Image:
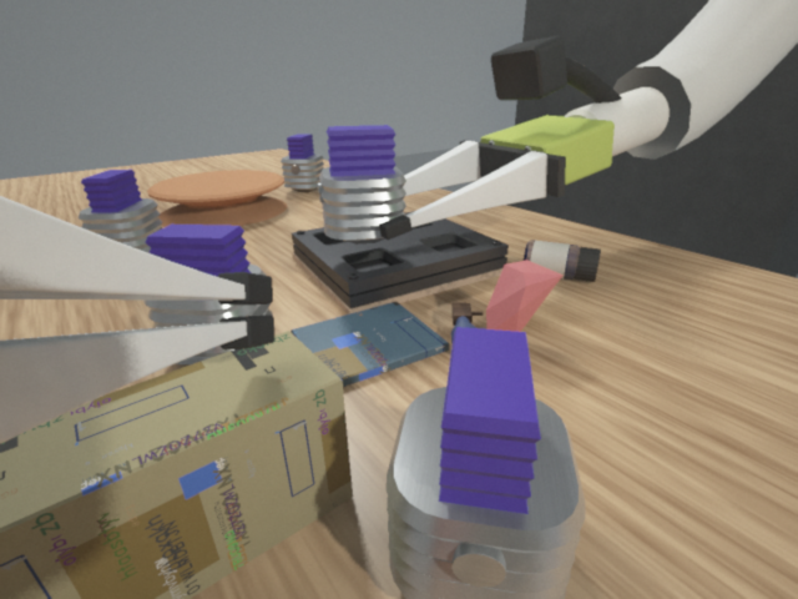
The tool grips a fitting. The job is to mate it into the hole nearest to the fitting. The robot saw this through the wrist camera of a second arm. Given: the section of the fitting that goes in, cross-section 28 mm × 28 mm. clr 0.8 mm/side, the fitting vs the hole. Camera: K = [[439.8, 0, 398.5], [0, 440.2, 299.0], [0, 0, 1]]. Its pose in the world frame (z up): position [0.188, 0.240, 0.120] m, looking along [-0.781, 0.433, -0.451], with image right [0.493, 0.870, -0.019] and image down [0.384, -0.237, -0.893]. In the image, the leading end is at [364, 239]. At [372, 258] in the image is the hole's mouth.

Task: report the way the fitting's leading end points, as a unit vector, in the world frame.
[-0.03, 0.00, -1.00]

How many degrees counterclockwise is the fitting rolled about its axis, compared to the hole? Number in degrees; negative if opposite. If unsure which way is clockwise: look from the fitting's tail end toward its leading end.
-18.5

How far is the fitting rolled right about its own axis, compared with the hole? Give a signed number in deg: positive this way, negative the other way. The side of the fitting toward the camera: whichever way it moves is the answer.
-18.5

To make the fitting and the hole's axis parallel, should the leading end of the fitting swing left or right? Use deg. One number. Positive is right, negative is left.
+0.9

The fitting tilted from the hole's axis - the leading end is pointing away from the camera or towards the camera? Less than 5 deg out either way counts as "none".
none

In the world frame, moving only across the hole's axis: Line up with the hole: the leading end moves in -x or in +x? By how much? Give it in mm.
-x, 0.6 mm

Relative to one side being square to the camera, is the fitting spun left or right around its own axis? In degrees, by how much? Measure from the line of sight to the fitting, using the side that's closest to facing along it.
right, 6.3 deg

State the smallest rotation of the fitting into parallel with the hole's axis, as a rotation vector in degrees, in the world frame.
[0, -2, 0]

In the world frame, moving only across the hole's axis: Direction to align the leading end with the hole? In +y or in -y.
+y

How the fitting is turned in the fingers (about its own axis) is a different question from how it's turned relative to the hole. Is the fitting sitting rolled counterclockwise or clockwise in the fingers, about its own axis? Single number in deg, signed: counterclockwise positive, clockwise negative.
-19.2

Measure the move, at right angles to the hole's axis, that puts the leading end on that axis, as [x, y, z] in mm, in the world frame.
[-0.6, 4.6, 0.0]

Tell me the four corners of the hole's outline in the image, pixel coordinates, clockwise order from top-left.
[340, 256], [382, 247], [405, 261], [360, 272]

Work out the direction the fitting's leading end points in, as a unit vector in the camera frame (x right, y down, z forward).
[0.00, 0.88, 0.47]

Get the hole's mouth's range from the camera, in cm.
27.3 cm

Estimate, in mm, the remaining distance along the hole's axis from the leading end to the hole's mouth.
13.4 mm

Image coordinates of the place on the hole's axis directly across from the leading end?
[371, 238]

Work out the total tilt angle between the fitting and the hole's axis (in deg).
1.6 deg
